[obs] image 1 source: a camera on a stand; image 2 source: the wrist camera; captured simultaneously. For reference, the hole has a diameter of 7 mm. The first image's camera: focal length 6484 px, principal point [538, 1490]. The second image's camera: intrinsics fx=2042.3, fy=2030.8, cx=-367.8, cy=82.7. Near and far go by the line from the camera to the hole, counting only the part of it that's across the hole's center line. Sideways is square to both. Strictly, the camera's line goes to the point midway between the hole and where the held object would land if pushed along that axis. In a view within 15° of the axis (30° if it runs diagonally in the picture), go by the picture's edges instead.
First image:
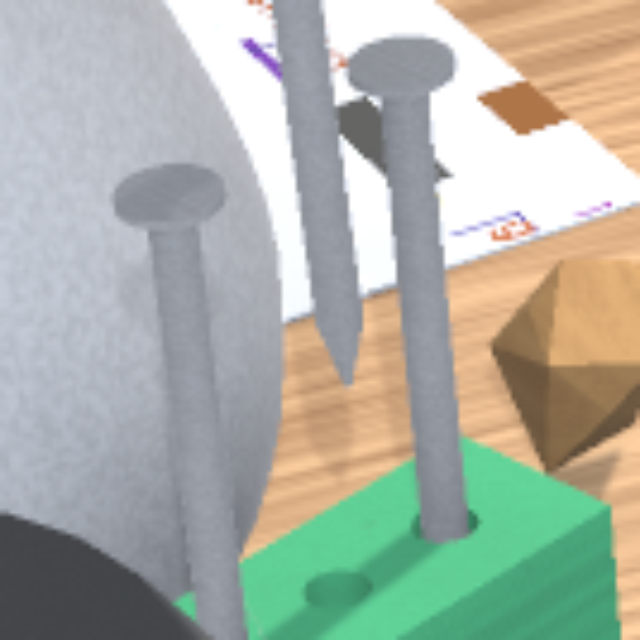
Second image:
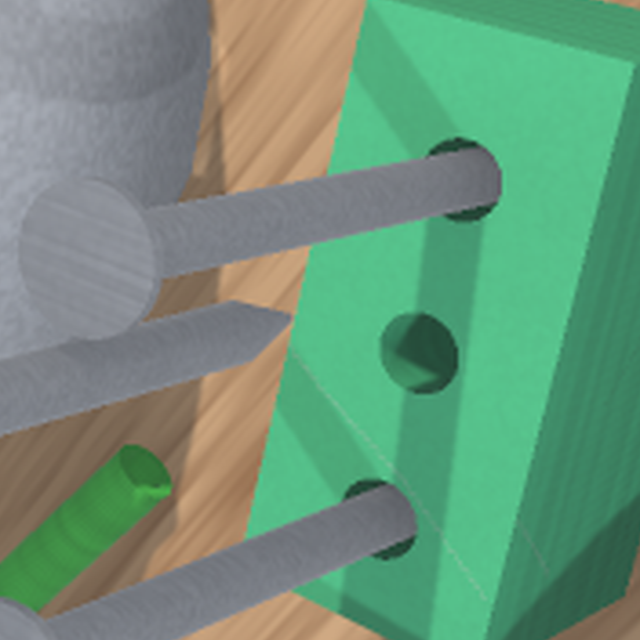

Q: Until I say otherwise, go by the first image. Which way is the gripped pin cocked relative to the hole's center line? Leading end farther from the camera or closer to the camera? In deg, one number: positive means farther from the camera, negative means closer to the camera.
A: 0

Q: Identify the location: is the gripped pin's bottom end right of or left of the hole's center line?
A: right

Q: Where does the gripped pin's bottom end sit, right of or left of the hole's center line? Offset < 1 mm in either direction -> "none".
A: right

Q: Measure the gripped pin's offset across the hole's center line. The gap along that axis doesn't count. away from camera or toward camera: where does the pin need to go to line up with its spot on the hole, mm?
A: toward camera, 5.0 mm

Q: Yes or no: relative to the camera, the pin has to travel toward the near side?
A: Yes
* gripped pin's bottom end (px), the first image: [348, 385]
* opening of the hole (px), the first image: [336, 589]
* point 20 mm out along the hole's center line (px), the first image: [318, 417]
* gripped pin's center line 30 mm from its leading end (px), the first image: [311, 114]
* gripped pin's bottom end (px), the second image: [289, 317]
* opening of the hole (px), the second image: [418, 353]
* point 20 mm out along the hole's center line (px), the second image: [293, 393]
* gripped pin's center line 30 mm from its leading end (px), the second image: [45, 384]
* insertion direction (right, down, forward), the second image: [0.74, -0.07, 0.67]
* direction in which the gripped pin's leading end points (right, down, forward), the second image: [0.76, -0.08, 0.65]
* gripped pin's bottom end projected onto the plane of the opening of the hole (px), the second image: [416, 283]
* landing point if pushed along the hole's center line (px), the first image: [366, 559]
